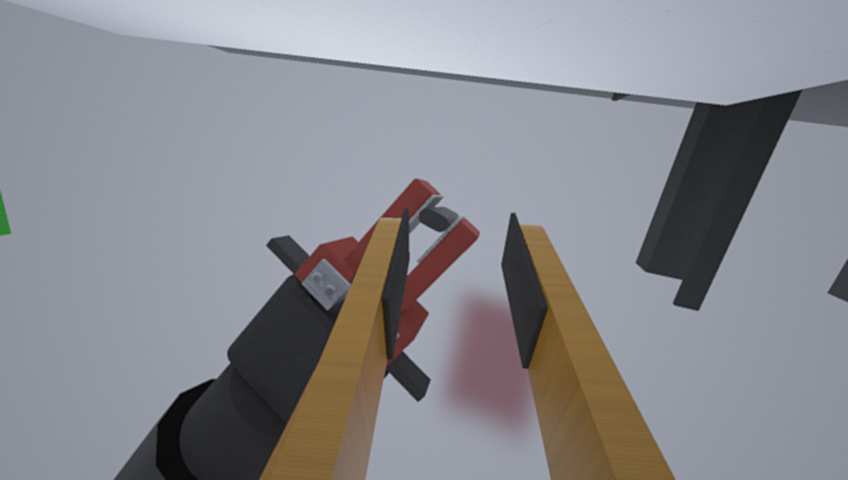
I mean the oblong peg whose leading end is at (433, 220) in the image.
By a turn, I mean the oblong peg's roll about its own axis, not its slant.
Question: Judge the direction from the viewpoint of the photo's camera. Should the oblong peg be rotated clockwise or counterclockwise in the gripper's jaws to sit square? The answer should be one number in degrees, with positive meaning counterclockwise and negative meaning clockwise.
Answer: -17
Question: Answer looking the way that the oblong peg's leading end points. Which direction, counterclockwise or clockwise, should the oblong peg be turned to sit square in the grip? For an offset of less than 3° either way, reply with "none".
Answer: counterclockwise
